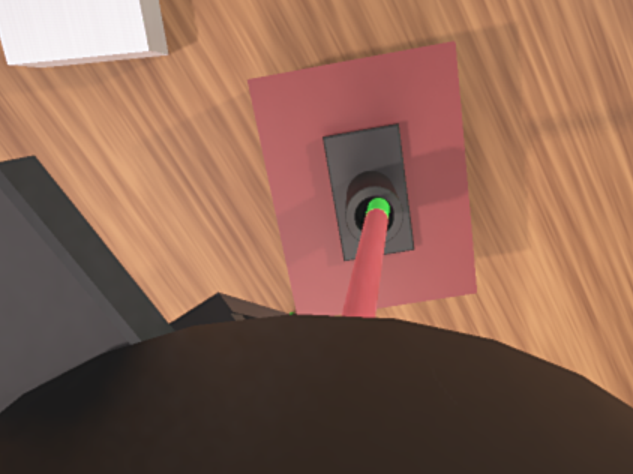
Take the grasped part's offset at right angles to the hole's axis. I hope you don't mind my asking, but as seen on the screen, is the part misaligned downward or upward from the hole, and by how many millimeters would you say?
Upward, 3.9 mm
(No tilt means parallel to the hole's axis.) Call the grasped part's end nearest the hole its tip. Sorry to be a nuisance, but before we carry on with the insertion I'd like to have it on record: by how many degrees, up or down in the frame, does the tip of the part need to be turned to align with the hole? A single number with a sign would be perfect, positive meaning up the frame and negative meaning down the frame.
-5°
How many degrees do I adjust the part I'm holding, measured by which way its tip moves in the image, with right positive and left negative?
-5°
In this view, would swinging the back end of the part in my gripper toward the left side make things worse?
Yes
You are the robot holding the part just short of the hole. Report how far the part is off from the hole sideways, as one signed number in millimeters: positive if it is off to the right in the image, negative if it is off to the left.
+1.4 mm
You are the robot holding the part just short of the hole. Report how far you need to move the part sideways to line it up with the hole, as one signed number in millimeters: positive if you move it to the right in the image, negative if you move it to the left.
-1.4 mm
